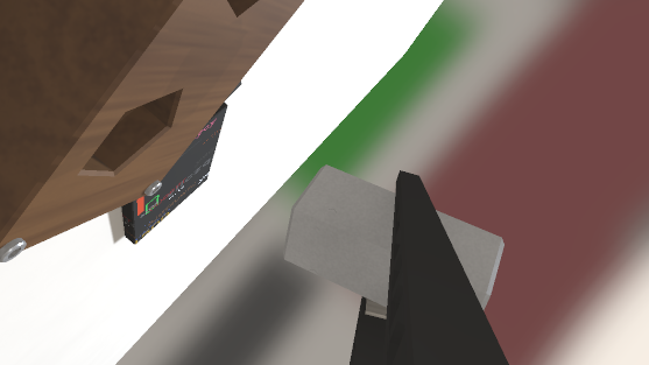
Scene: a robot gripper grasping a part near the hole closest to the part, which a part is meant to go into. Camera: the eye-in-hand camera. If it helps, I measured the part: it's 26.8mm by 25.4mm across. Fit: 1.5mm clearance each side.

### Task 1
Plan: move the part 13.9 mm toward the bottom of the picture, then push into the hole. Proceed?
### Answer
No. Swing the part's tail end 15 deg toward the bottom of the picture and 18 deg away from the viewer, pivoting on its tip. Roll it 20 deg clockwise, as seen from its tail end. Then make that move, and slide it straight in.
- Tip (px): x=306, y=210
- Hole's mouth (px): x=136, y=135
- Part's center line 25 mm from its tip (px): x=389, y=247
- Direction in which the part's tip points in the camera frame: [-0.92, -0.35, 0.20]
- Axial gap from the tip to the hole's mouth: 46.9 mm
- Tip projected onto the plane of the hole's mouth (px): x=176, y=98
